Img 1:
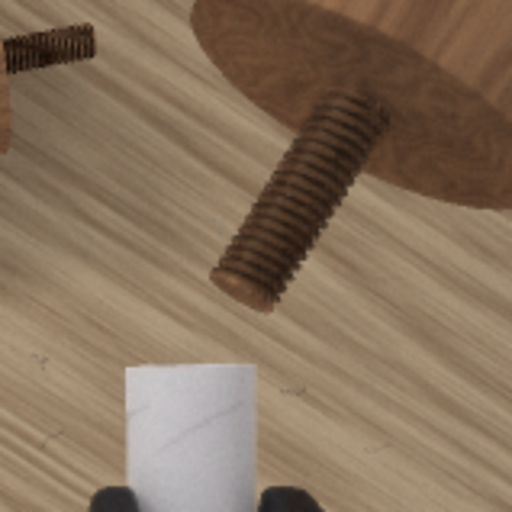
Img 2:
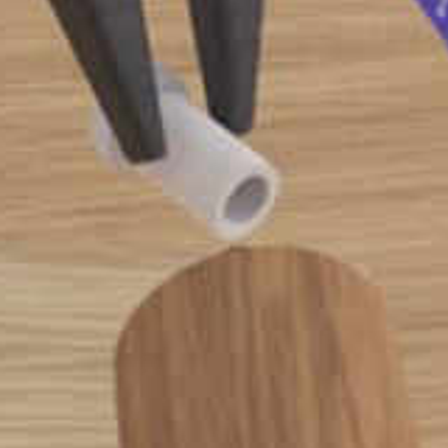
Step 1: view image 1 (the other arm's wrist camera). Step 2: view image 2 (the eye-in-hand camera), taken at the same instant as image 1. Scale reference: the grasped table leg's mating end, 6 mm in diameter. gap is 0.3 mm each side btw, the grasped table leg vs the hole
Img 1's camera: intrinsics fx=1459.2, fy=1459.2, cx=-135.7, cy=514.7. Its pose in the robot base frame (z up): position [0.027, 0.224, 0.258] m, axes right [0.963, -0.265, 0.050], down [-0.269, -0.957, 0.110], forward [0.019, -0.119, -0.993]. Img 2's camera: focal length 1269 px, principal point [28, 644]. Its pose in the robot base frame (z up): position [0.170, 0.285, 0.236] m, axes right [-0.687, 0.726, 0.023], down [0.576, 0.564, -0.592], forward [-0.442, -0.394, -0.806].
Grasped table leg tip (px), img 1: [239, 295]
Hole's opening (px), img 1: [190, 366]
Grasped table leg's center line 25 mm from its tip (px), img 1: [414, 16]
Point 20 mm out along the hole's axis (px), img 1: [189, 97]
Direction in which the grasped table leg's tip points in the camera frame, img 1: [-0.52, 0.85, 0.08]
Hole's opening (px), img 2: [246, 202]
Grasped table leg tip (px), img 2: [237, 265]
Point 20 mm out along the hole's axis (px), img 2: [361, 293]
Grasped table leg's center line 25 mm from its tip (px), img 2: [259, 413]
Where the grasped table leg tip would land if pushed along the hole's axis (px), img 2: [209, 241]
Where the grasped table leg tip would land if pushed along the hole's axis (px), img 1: [239, 363]
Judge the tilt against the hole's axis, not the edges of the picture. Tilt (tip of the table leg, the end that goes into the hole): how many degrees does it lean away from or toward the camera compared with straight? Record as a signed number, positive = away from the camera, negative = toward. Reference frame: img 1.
-10.6°
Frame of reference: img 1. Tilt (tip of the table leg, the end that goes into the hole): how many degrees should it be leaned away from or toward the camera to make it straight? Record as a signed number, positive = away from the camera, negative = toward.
10.6°
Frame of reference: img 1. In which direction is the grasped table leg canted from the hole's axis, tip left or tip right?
Left
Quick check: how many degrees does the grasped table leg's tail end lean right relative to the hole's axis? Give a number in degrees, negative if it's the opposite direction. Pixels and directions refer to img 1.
31.8
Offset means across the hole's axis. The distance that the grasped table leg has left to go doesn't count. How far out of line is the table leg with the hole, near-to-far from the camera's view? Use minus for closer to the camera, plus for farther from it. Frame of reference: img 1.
+5 mm
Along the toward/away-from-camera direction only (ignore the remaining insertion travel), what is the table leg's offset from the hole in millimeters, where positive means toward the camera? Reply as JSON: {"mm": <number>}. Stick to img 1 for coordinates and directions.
{"mm": -5}
